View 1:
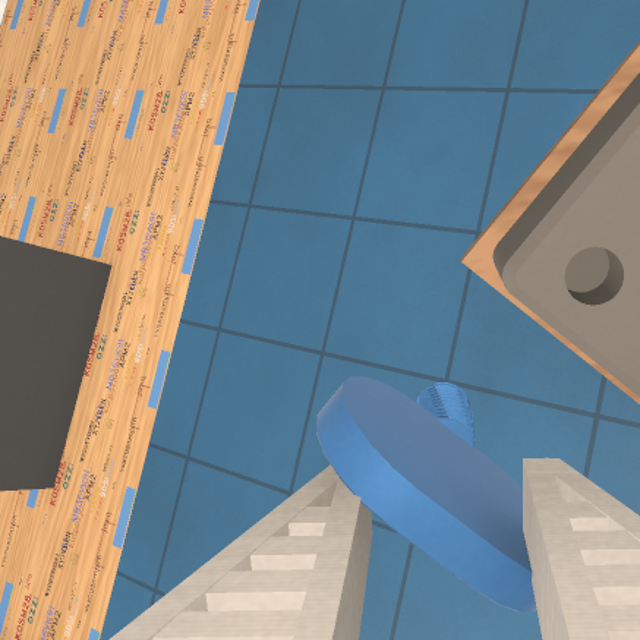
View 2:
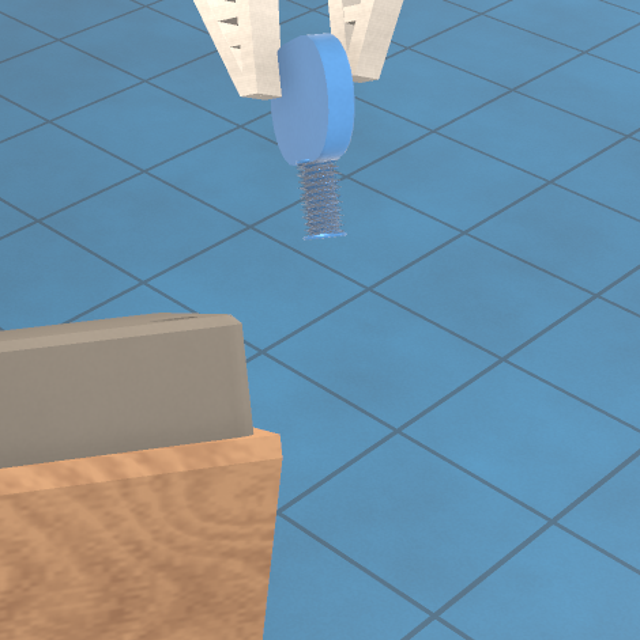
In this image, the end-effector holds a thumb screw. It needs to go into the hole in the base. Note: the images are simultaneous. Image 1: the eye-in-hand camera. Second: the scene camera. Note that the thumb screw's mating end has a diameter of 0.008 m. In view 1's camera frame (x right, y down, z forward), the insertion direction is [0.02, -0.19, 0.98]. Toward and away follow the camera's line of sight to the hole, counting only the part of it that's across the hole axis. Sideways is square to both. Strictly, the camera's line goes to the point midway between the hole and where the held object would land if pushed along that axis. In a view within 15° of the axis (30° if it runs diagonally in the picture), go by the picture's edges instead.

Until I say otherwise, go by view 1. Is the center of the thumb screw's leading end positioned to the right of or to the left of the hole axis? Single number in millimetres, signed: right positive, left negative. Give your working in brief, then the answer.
Tip at x=442, y=408, hole at x=594, y=276
Gap along the axis ≈ 11.6 mm
Pushed straight in, it lands at x=442, y=382
Its miss has a component of 181.1 px left
Scale that way ≈ 6.56 px/mm
Offset = 181.1 / 6.56 = 27.6 mm
So: -27.6
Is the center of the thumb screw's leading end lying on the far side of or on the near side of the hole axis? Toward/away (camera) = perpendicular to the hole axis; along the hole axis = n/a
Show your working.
View 1: tip at x=442, y=408, hole at x=594, y=276
View 2: tip at x=325, y=237, hole at x=173, y=319
Let g be the gap along the axis, d the offset away from view 1's camera, and s the offset to the right in view 1
s ≈ -27.6 mm
In view 1 it looks -3.2 mm out along the axis: 0.27 g + 0.86 d + 0.43 s = -3.2
In view 2 it looks 11.6 mm out along the axis: 1.0 g + 0.04 d + 0.01 s = 11.6
Solving: g = 11.6 mm, d = 6.4 mm
So: Far side
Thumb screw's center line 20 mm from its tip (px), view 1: x=444, y=469
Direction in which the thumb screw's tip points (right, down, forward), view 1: [0.02, -0.19, 0.98]
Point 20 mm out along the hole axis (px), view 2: x=162, y=209
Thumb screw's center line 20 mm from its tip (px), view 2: x=313, y=126
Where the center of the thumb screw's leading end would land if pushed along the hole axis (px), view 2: x=331, y=302
